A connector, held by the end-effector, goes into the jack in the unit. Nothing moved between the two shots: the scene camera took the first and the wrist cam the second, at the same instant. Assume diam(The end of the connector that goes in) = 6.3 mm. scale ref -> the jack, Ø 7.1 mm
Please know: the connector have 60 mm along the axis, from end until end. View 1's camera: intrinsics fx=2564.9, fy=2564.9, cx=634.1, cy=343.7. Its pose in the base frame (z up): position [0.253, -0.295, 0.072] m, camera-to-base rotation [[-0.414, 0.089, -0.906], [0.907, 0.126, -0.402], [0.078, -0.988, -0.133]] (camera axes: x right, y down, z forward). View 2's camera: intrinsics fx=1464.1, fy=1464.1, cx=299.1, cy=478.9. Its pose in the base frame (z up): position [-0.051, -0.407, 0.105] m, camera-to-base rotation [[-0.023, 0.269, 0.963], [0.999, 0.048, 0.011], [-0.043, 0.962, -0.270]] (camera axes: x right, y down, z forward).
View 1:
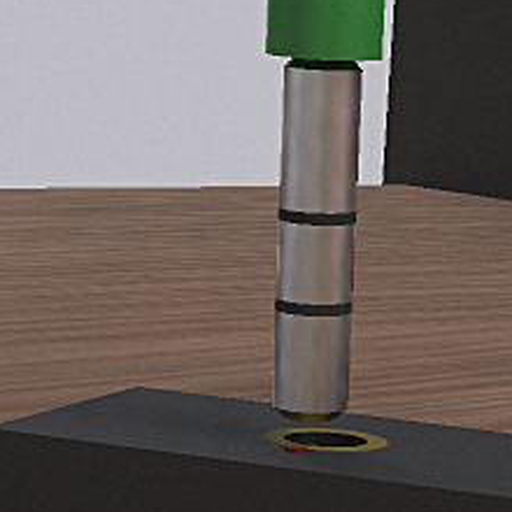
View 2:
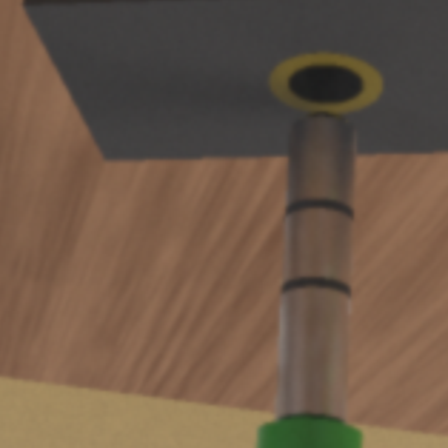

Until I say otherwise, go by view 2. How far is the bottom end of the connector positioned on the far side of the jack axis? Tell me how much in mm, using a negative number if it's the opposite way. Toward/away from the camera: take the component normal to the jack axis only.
3
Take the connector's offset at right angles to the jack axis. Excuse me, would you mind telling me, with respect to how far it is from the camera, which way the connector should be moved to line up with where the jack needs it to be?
Nearer the camera
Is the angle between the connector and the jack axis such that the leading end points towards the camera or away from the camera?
towards
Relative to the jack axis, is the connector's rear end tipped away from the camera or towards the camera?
away
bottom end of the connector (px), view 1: (309, 416)
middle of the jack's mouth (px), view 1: (326, 439)
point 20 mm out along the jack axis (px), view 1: (341, 204)
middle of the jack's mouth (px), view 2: (326, 84)
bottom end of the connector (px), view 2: (323, 122)
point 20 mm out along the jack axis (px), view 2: (317, 285)
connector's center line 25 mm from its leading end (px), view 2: (312, 379)
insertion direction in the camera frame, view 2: [0.04, -0.96, 0.27]
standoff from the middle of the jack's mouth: 2 mm
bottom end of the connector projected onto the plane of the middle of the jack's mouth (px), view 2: (324, 100)
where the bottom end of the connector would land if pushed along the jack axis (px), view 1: (307, 444)
